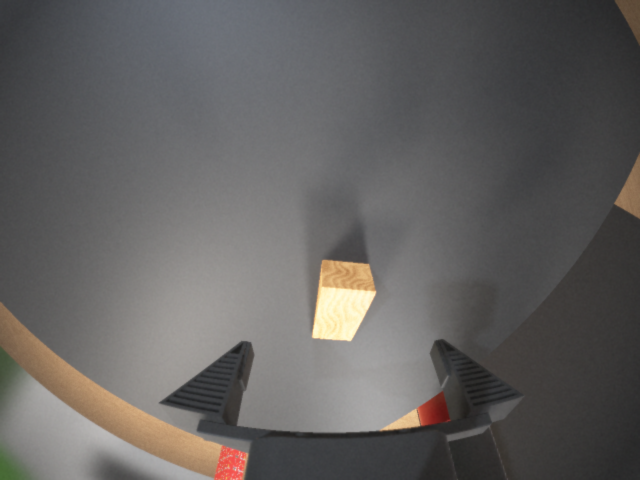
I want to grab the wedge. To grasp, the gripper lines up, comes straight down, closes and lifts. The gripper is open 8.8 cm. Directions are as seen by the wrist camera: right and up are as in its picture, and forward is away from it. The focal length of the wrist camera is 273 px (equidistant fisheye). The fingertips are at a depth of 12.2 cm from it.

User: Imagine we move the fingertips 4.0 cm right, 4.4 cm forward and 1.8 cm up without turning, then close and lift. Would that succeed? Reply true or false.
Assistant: false

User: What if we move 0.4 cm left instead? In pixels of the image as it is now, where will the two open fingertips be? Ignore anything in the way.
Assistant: [244, 347] and [424, 347]

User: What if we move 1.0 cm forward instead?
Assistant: [257, 341] and [424, 340]

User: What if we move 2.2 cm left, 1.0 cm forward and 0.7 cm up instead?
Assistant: [217, 325] and [386, 330]

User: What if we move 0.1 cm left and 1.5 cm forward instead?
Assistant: [257, 337] and [419, 337]

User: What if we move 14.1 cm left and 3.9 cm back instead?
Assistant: [22, 330] and [114, 368]

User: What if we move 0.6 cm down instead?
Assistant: [254, 359] and [430, 357]

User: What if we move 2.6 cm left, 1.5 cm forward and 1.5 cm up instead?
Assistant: [211, 308] and [376, 312]
